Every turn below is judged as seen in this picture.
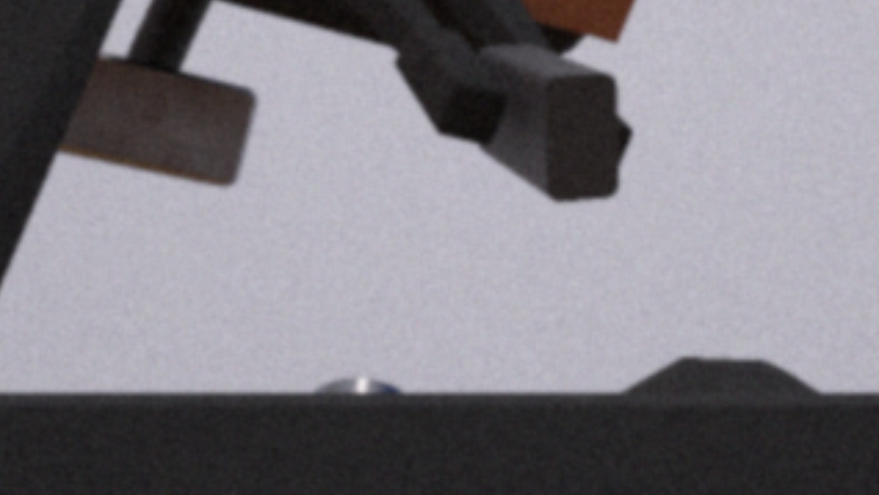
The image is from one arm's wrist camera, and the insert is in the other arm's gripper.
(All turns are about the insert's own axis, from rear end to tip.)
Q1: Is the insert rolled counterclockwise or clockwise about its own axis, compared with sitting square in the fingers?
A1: Counterclockwise
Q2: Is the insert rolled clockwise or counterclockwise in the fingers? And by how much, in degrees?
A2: Counterclockwise, 18.2°
